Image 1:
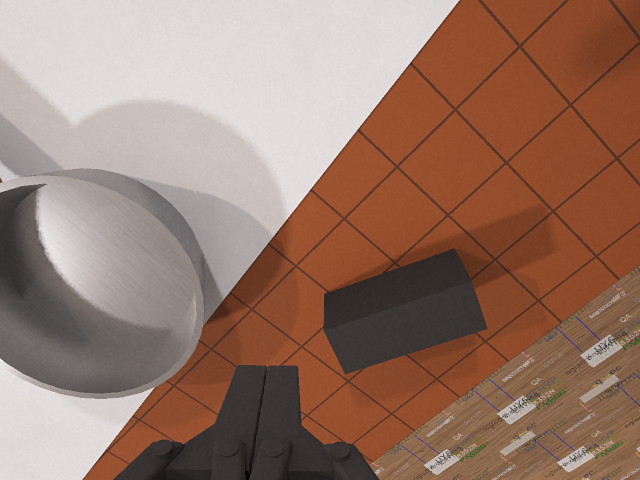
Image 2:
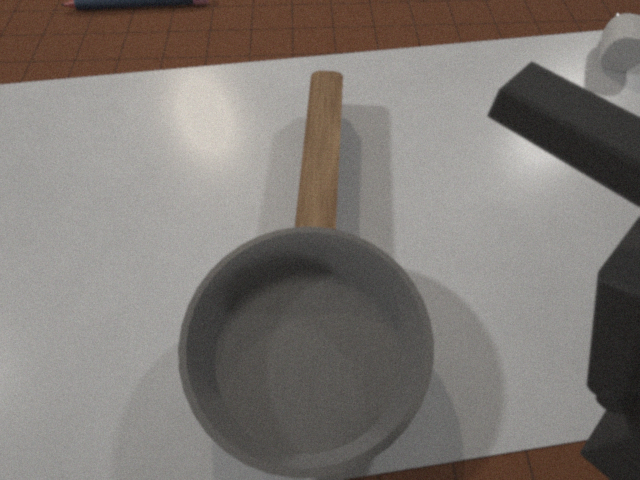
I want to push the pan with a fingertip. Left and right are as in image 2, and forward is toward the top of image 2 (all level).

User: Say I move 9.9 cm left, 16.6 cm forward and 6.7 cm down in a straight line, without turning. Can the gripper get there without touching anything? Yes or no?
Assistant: Yes
